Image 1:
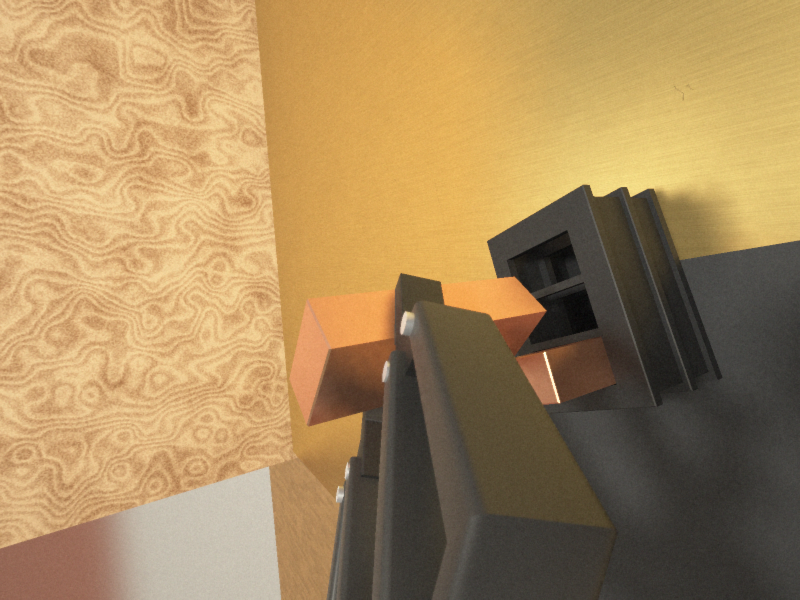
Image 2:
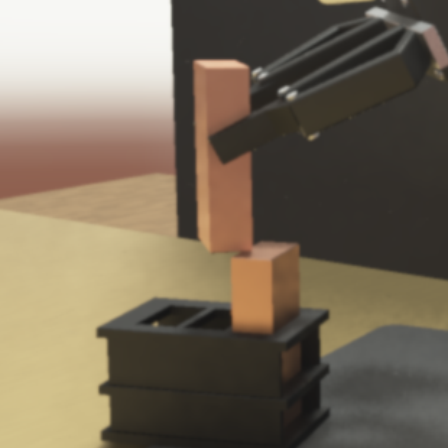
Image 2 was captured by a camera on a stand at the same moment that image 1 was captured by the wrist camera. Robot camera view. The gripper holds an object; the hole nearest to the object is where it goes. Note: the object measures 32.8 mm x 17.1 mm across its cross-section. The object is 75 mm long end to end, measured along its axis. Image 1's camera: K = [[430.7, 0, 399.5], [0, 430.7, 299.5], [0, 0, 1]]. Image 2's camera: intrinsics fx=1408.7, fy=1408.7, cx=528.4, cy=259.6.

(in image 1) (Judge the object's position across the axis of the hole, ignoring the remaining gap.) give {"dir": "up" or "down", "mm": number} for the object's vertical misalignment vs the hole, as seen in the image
{"dir": "down", "mm": 1.0}
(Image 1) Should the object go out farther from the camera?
Yes
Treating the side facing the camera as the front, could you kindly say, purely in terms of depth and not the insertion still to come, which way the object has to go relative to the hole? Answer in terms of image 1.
Toward the back
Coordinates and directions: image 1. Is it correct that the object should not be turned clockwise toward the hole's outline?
No
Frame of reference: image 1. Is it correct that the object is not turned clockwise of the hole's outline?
Yes
